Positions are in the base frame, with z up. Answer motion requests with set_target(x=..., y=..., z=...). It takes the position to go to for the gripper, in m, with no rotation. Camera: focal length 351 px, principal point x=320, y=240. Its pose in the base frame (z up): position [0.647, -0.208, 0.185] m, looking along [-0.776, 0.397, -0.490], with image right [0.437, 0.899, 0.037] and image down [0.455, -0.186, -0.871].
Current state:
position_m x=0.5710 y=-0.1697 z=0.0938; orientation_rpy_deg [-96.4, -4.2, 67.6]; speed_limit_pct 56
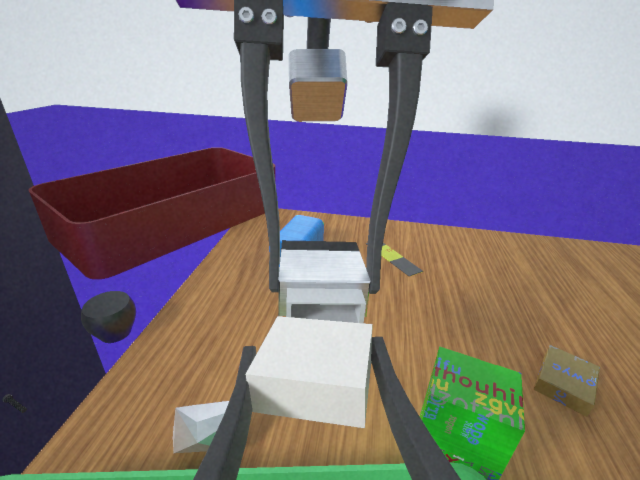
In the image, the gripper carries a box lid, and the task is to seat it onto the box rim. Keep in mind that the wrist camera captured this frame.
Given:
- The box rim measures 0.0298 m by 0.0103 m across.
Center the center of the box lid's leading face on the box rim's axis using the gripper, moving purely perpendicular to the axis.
set_target(x=0.5711, y=-0.1687, z=0.0967)
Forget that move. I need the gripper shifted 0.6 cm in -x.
set_target(x=0.5650, y=-0.1697, z=0.0938)
